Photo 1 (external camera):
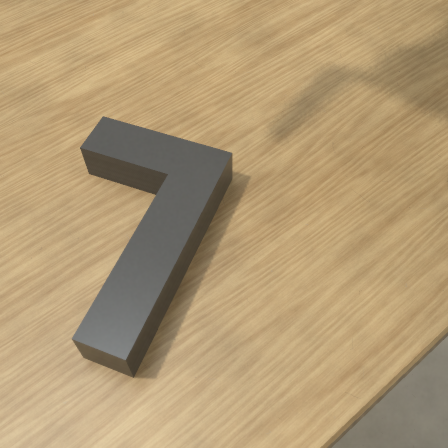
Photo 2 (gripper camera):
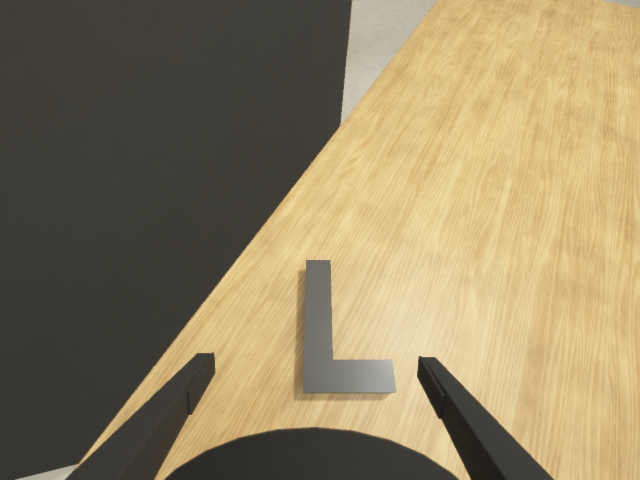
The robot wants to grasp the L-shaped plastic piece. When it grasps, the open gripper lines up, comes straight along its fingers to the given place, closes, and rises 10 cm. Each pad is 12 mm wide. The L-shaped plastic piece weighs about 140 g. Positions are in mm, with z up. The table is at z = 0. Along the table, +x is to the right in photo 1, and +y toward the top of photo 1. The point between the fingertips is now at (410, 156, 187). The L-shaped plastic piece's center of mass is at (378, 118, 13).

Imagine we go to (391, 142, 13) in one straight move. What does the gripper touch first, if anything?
The L-shaped plastic piece
